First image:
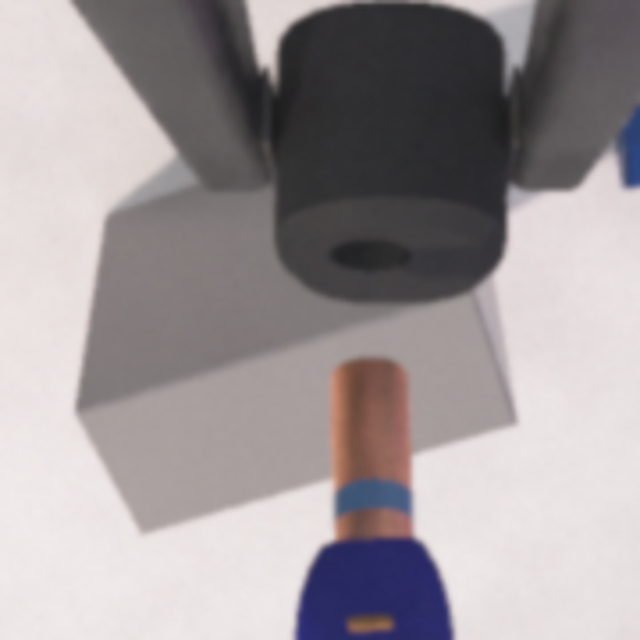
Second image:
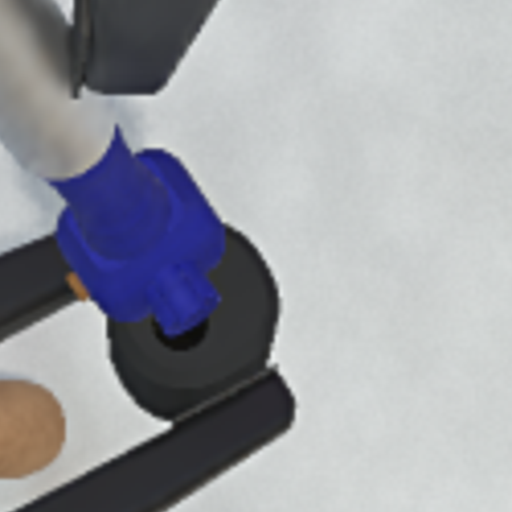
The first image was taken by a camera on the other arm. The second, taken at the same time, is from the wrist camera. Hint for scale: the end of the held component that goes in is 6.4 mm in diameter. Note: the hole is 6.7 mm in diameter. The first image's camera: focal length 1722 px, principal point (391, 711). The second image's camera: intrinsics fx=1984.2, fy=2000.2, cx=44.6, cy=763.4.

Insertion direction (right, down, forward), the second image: [0.05, 0.08, 1.00]
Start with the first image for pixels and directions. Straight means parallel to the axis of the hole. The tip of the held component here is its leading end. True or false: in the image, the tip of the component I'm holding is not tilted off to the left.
False
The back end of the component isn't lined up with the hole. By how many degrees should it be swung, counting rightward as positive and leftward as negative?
-2°
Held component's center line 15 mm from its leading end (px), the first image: (374, 546)
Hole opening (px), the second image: (180, 323)
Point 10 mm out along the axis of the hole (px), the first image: (369, 374)
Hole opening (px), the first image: (369, 255)
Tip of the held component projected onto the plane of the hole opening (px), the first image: (369, 255)
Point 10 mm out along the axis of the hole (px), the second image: (182, 296)
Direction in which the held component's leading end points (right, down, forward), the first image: [-0.03, -0.95, 0.32]
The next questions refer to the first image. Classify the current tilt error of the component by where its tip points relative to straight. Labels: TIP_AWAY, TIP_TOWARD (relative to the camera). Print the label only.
TIP_AWAY
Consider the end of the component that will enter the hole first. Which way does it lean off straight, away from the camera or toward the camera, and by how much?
Away from the camera, 11°
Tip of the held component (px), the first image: (369, 376)
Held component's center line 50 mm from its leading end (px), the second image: (89, 163)
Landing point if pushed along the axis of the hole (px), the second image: (180, 323)
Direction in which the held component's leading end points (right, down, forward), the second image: [0.23, 0.01, 0.97]
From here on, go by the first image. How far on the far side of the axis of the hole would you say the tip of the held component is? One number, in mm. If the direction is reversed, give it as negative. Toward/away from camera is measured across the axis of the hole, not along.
0.0
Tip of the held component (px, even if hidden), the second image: (182, 296)
